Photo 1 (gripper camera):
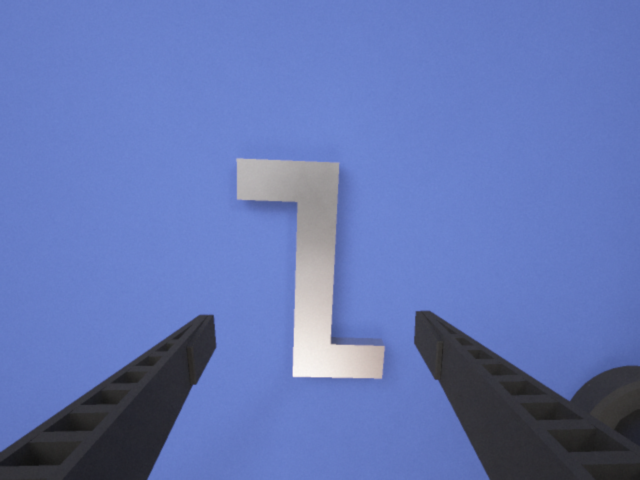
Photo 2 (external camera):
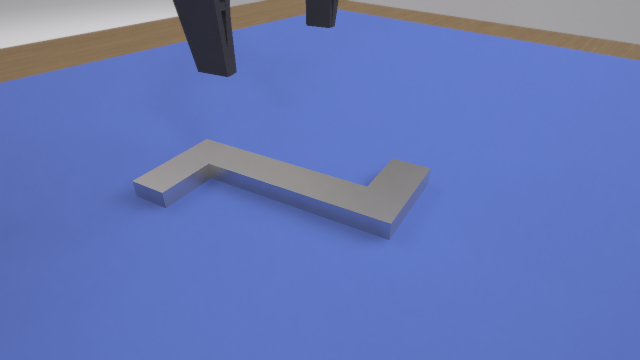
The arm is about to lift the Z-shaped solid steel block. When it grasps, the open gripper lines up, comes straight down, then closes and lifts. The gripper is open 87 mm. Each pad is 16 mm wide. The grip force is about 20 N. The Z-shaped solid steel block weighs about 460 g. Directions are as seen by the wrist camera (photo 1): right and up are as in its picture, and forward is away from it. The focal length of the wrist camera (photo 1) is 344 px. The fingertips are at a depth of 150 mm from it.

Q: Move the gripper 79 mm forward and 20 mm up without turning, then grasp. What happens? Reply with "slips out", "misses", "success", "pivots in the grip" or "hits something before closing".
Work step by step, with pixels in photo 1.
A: Open fingertips: (251, 269) and (381, 267)
Their height above the table: 5 mm
Way in: clear.
The fingers overlap it by 6 mm from their tips.
Width at the pads: 25 mm
Once gripped, the pads press on it head-on.
Weight: about 460 g
Center of mass: (314, 274), 4 mm horizontally from the middle of where it's gripped
The pads can hold that.
Answer: success
